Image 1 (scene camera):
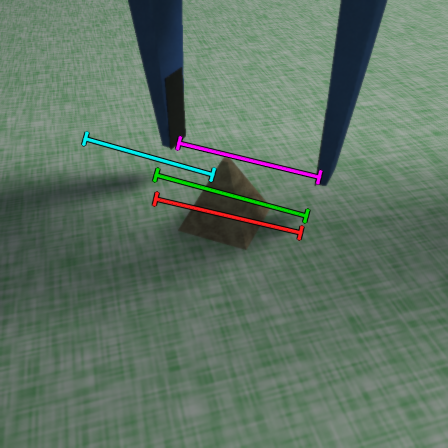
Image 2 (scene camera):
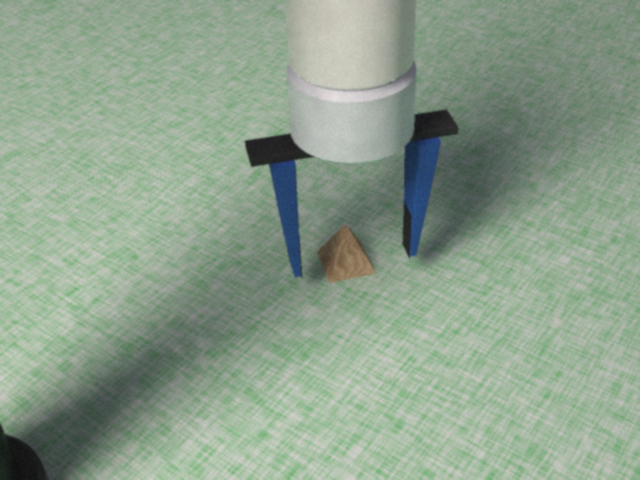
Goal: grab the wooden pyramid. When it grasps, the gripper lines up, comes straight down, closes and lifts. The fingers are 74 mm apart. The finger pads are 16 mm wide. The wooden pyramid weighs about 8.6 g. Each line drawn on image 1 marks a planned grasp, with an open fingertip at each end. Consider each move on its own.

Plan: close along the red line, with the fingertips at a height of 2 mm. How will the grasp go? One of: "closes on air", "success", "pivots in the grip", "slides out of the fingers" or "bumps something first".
success

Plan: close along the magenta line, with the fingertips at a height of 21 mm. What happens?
The fingers miss it, and close on air.

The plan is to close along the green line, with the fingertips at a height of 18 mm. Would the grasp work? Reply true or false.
true
